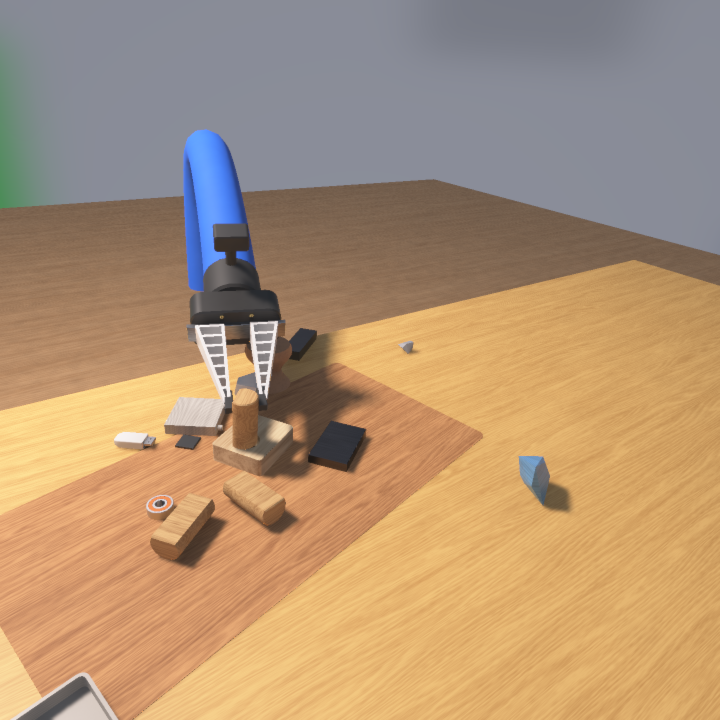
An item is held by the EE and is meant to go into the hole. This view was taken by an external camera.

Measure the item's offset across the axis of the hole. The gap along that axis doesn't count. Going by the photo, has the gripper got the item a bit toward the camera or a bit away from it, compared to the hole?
A bit toward the camera, 4.1 mm.
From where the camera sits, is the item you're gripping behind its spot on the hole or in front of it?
In front
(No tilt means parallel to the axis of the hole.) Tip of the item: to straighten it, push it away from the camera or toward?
Toward
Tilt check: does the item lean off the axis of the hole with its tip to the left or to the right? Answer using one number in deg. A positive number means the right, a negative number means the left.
-2
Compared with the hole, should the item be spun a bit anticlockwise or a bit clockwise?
clockwise
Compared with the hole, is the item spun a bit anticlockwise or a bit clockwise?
anticlockwise
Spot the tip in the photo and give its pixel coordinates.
[243, 440]
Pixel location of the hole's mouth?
[246, 440]
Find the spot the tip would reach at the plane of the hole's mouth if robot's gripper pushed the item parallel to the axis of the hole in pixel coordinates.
[243, 442]
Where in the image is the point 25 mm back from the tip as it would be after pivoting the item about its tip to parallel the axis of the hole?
[242, 422]
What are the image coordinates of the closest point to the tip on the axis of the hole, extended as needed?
[245, 438]
